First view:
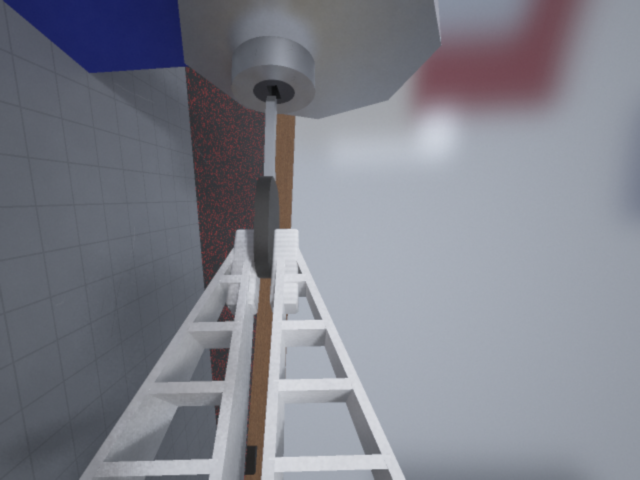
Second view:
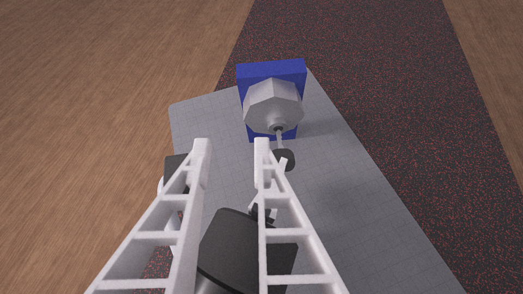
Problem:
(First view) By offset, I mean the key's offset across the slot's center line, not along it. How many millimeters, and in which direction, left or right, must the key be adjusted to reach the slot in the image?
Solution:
1 mm, right

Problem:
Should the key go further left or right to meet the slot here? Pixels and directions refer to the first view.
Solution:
right

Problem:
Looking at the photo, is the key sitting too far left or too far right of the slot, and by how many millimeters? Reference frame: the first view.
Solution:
Too far left, 1 mm
